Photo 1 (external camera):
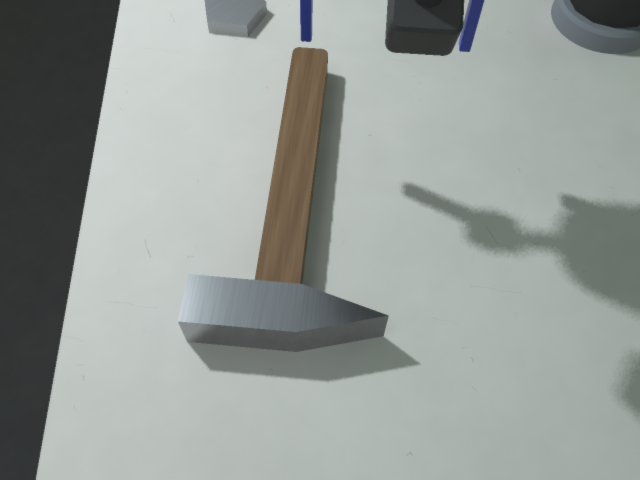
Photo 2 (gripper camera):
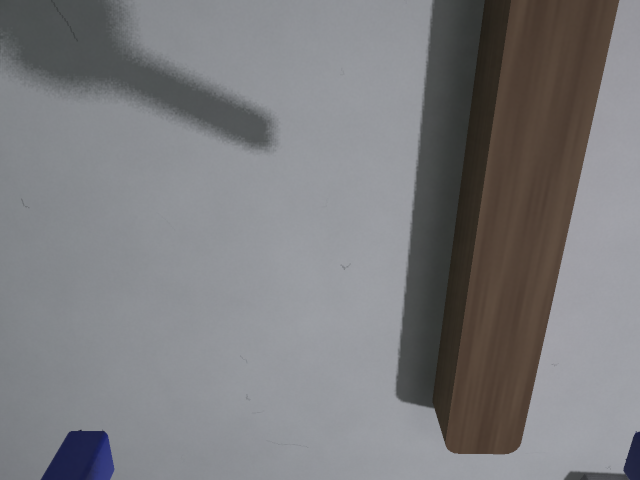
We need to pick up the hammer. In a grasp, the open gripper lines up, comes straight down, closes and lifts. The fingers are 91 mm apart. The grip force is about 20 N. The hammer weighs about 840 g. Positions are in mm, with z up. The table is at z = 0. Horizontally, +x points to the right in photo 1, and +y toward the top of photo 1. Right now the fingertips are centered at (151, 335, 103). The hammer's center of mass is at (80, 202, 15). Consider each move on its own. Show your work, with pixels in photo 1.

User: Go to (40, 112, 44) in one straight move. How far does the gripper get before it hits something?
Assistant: Path of the gripper's tip: (384, 43) to (181, 430)
Height above the table: 103 mm to 44 mm
Nothing is in the way.
Answer: All the way

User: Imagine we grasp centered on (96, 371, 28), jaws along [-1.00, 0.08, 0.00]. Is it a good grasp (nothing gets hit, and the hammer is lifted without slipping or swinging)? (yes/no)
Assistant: Open fingertips: (240, 84) and (360, 92)
Their height above the table: 28 mm
Way in: clear.
Between the pads: nothing. They close 4 mm short of it.
Answer: no

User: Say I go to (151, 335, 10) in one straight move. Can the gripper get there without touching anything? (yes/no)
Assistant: Path of the gripper's tip: (384, 43) to (372, 141)
Height above the table: 103 mm to 10 mm
After 79 mm, a finger hits the hammer at (310, 120).
Answer: no
